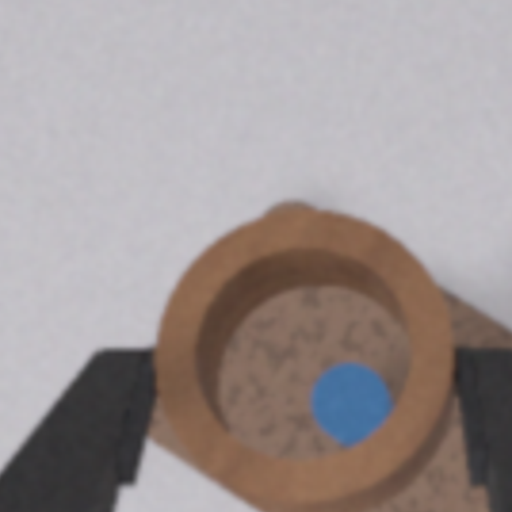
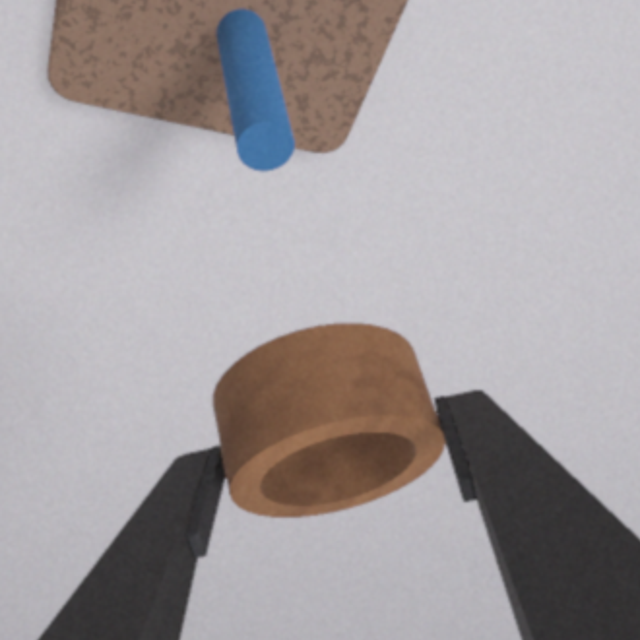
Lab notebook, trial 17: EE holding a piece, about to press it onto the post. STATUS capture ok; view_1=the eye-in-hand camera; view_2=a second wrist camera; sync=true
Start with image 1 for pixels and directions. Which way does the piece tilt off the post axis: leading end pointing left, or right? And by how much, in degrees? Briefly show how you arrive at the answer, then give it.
Leading end at [318, 382]
10 mm back along its center line: [308, 363]
If it were straight, that would be at [311, 375]
The difference has a component of 2.8 px left
At about 8.52 px/mm, that's 2.8 / 8.52 = 0.3 mm
Its tail end leans asin(0.3 / 10) = 2° that way, so its leading end points right
Answer: right, 2°

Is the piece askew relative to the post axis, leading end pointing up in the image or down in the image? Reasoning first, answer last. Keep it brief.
Leading end at [318, 382]
10 mm back along its center line: [308, 363]
If it were straight, that would be at [311, 375]
The difference has a component of 11.7 px up in the image
At about 8.54 px/mm, that's 11.7 / 8.54 = 1.4 mm
Its tail end leans asin(1.4 / 10) = 8° that way, so its leading end points down in the image
Answer: down

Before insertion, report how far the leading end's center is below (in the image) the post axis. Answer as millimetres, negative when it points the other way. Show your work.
Leading end at [318, 382], post at [349, 401]
Gap along the axis ≈ 67.6 mm
Pushed straight on, it lands at [349, 415]
Its miss has a component of 13.7 px down in the image
Scale that way ≈ 6.06 px/mm
Offset = 13.7 / 6.06 = 2.3 mm
Answer: +2.3

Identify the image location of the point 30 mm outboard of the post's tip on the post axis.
[337, 387]

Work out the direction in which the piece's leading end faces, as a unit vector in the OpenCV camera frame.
[0.09, 0.30, 0.95]

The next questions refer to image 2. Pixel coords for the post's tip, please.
[265, 147]

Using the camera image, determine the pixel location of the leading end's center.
[315, 383]

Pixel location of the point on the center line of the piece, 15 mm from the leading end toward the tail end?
[337, 464]

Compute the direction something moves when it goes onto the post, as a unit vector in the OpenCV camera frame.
[-0.18, -0.77, 0.61]

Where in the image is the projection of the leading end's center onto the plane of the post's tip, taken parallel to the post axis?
[263, 139]
